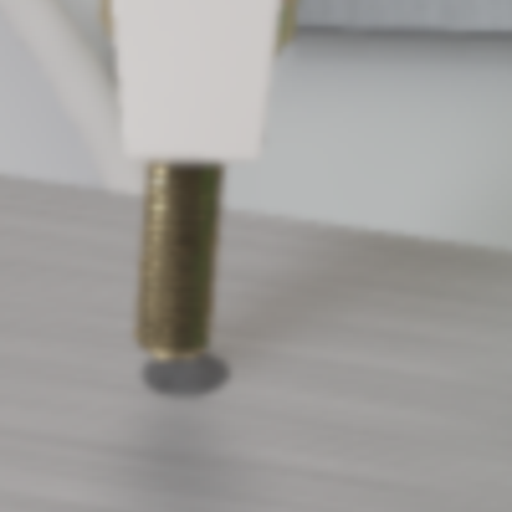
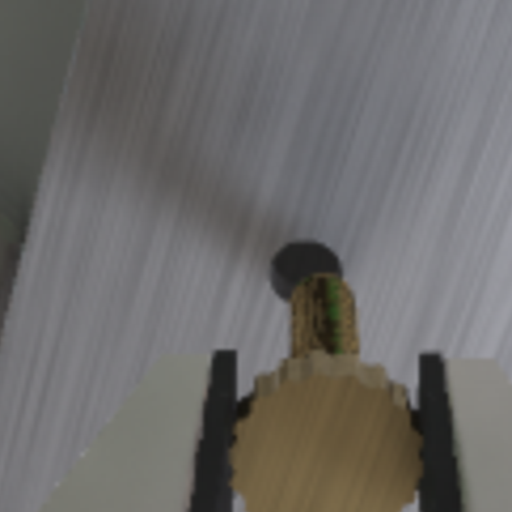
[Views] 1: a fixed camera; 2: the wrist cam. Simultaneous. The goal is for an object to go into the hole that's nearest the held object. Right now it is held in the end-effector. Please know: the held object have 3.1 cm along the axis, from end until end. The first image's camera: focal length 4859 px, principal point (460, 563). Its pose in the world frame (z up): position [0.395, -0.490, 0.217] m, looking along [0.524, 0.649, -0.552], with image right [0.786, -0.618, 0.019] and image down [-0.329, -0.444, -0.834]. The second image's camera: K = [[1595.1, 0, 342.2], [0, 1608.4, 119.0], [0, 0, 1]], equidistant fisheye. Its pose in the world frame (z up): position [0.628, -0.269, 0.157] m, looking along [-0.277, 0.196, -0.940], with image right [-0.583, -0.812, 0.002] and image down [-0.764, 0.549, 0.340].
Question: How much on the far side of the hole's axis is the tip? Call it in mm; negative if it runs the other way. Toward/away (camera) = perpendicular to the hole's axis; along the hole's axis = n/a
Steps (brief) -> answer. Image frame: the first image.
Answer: The first image: tip at (172, 340), hole at (185, 373)
The second image: tip at (323, 302), hole at (305, 274)
Let g be the gap along the axis, d the offset away from the first image's camera, and s the offset to the right in the first image
s ≈ -1.0 mm
In the first image it looks 2.5 mm out along the axis: 0.85 g + 0.52 d = 2.5
In the second image it looks 1.7 mm across the axis (right is positive): -1.0 d - 0.06 s = 1.7
Solving: g = 3.9 mm, d = -1.6 mm
Final answer: -1.6

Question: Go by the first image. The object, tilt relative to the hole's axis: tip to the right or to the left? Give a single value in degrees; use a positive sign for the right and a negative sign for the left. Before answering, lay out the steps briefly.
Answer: Tip at (172, 340)
10 mm back along its center line: (181, 227)
If it were straight, that would be at (170, 225)
The difference has a component of 10.7 px to the right
At about 13.43 px/mm, that's 10.7 / 13.43 = 0.8 mm
Its back end leans asin(0.8 / 10) = 5° that way, so its tip points to the left
Final answer: -5
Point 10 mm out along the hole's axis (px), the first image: (183, 260)
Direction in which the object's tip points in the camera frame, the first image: [-0.10, 0.82, 0.56]
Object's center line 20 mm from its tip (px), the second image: (325, 397)
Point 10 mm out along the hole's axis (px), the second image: (303, 324)
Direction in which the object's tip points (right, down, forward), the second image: [-0.02, -0.26, 0.96]
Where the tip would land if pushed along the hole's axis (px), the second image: (323, 283)
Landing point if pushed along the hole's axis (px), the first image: (173, 385)

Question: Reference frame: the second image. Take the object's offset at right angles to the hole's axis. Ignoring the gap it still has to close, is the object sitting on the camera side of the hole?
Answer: No

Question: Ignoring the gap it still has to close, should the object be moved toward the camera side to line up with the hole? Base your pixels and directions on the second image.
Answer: Yes
